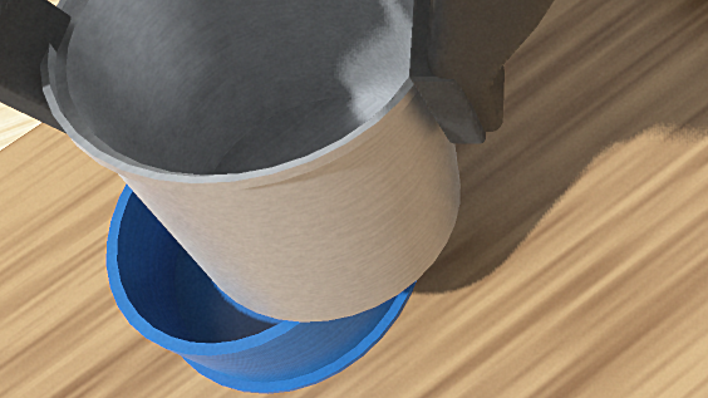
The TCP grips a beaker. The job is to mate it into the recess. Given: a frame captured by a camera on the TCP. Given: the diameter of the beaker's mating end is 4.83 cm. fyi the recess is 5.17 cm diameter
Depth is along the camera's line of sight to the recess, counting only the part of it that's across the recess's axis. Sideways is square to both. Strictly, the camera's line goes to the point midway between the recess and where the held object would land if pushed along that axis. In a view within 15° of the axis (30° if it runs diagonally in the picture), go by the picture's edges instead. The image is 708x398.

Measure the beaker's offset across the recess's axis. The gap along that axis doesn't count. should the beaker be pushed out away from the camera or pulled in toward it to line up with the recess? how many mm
pushed out away from the camera, 18.5 mm

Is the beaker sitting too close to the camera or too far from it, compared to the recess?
Too close

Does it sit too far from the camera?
No.

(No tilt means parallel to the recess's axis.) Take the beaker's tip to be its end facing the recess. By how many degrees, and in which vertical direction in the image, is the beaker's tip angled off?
12° down

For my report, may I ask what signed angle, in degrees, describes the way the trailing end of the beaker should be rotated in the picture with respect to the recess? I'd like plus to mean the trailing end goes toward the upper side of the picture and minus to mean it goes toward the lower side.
-12°

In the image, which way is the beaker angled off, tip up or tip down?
Tip down

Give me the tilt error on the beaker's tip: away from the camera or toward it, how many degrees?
Away from the camera, 3°
